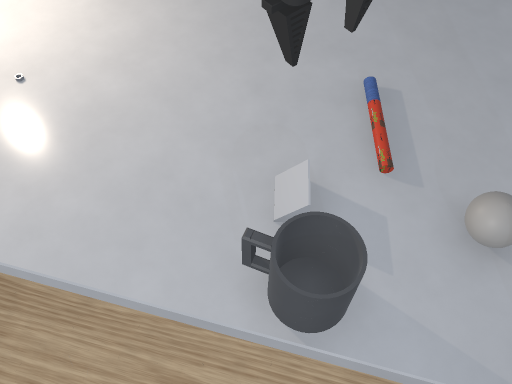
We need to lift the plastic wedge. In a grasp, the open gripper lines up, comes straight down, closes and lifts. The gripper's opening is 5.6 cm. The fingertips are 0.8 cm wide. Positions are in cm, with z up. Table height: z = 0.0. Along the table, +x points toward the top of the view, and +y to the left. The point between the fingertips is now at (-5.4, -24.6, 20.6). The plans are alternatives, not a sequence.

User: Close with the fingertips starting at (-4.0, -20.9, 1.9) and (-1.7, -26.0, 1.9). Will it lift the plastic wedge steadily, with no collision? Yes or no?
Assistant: No

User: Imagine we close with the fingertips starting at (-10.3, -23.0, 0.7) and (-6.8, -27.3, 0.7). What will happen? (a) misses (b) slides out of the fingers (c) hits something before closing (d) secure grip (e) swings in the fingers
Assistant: b

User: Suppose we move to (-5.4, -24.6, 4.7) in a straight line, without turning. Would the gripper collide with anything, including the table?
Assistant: No
